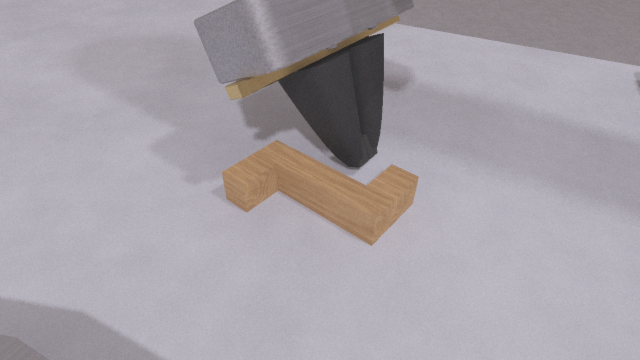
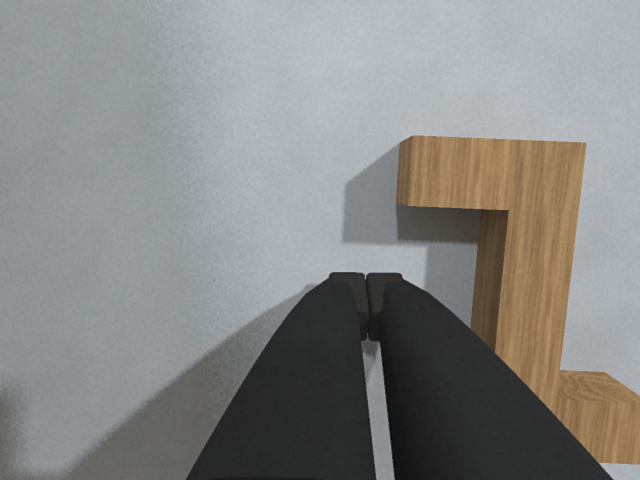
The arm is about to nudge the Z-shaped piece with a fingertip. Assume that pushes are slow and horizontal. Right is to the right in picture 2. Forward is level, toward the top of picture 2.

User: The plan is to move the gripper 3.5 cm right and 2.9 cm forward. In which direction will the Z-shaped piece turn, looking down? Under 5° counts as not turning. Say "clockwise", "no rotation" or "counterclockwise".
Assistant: clockwise
